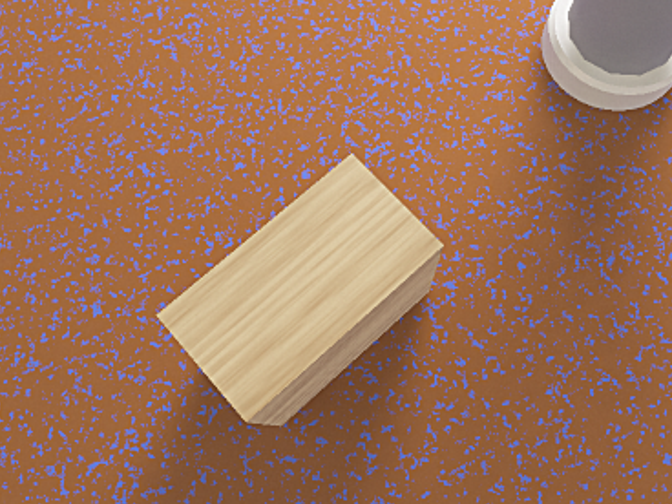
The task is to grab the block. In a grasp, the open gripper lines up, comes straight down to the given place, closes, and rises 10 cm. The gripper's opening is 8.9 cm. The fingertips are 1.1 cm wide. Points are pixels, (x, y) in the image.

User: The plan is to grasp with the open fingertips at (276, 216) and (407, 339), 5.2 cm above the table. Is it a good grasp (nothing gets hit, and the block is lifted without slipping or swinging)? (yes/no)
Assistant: yes
